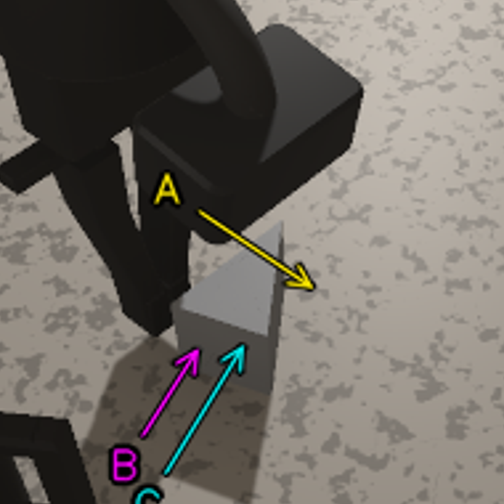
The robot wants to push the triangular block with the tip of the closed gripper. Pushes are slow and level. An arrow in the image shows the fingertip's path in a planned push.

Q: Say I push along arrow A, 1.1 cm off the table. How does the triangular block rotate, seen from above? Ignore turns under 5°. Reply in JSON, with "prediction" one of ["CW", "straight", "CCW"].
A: {"prediction": "CW"}

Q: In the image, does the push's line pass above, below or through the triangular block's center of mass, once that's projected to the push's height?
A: Above it

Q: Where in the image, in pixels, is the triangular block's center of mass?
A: (243, 317)

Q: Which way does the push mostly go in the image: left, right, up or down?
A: right

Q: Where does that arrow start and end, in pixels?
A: From (199, 211) to (310, 286)
